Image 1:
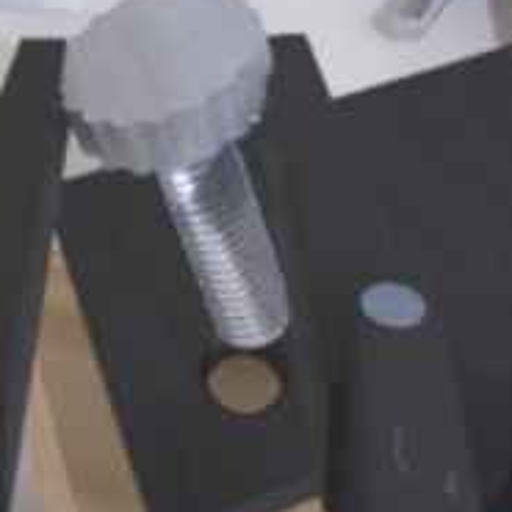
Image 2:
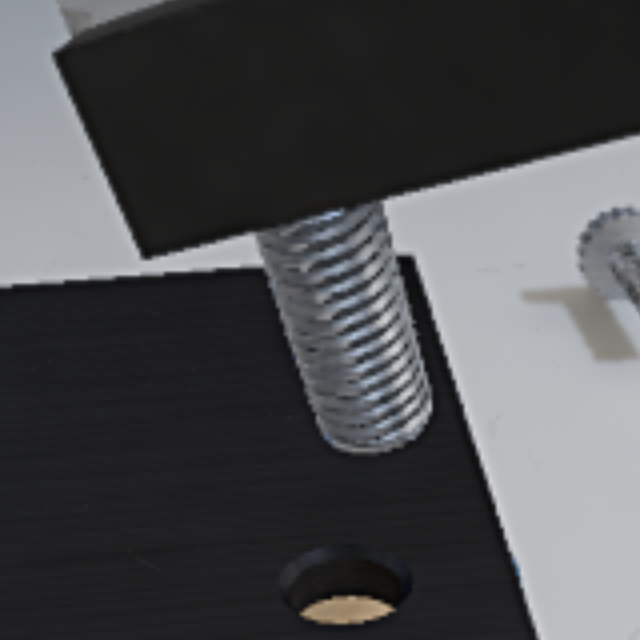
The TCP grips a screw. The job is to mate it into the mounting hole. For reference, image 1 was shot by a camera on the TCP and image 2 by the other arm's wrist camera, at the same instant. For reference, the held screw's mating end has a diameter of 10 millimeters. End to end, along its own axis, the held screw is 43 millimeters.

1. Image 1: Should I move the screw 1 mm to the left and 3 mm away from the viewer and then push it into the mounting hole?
No. Swing the screw's top 16.8° to the right and 5.1° toward the viewer, pivoting on its bottom. Then make that move, and push it straight in.
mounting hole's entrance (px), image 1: (245, 369)
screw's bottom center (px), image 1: (253, 315)
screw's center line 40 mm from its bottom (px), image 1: (164, 69)
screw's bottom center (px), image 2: (376, 415)
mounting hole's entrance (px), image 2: (345, 582)
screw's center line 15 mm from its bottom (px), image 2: (334, 275)
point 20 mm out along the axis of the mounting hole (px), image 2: (334, 387)
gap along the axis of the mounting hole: 18 mm
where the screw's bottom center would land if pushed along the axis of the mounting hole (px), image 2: (382, 585)
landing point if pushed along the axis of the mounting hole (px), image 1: (248, 395)

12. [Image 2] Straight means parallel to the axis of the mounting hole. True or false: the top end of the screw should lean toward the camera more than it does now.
False

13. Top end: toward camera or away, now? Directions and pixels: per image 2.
toward

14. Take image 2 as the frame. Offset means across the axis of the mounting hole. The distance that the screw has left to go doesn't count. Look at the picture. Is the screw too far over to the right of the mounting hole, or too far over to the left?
right

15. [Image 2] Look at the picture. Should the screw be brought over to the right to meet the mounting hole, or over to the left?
left
